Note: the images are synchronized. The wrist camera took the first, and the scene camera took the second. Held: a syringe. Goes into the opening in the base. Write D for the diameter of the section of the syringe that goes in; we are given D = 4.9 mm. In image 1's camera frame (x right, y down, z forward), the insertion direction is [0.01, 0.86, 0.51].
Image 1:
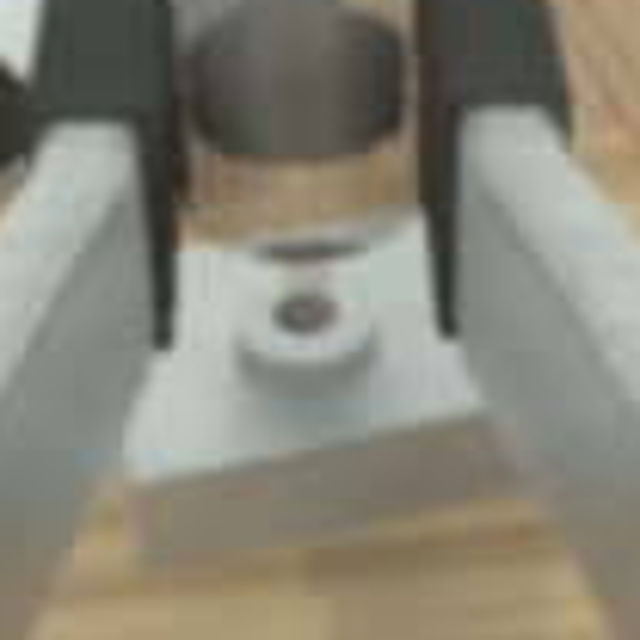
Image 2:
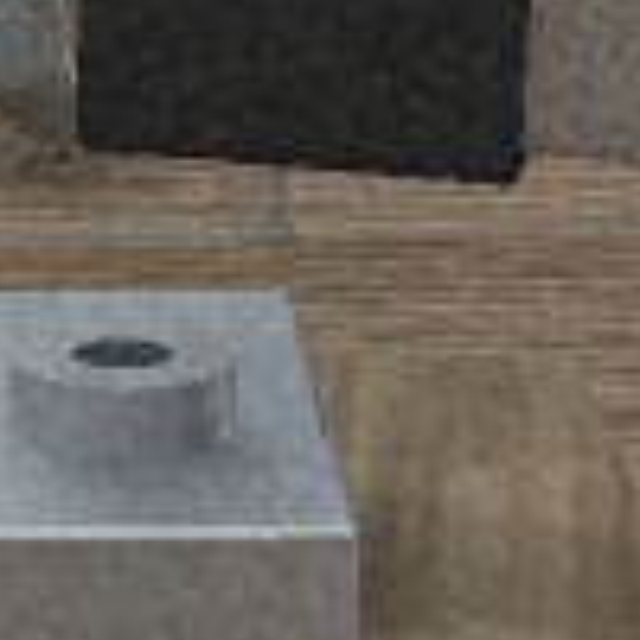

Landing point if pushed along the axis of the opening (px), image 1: (312, 372)
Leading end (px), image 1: (309, 318)
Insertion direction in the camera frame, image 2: [0.02, 0.97, 0.23]
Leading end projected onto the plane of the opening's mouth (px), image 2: (261, 360)

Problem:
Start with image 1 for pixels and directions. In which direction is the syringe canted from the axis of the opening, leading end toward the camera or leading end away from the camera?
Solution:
Toward

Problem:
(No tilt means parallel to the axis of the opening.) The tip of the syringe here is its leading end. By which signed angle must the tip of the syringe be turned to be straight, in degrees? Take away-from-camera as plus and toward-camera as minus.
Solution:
+6°
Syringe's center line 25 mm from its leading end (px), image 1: (296, 73)

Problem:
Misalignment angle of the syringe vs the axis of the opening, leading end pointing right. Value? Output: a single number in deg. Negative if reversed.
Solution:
1
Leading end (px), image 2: (262, 259)
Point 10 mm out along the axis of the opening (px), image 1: (301, 230)
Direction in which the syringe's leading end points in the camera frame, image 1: [0.03, 0.91, 0.42]
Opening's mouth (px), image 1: (304, 313)

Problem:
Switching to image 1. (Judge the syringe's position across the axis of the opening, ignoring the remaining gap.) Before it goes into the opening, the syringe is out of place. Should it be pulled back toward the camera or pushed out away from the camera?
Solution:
Pushed out

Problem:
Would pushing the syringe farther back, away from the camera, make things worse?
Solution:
No
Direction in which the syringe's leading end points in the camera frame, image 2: [0.12, 0.97, 0.22]
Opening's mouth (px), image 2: (122, 353)
